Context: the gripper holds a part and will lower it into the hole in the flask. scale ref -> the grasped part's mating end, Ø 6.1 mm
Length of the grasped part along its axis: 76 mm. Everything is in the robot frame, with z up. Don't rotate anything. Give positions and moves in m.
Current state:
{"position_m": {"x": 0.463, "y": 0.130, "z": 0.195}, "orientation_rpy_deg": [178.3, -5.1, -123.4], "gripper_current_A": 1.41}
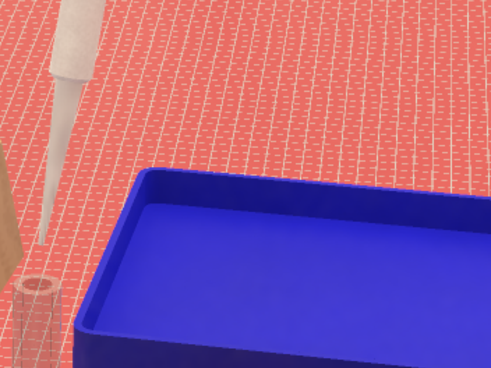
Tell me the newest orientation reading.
[178.3, -5.1, -123.4]
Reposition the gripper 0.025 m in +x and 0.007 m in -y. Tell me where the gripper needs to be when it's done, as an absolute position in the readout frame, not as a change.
{"x": 0.488, "y": 0.123, "z": 0.195}
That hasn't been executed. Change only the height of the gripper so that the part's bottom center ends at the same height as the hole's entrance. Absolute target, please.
{"x": 0.463, "y": 0.130, "z": 0.184}
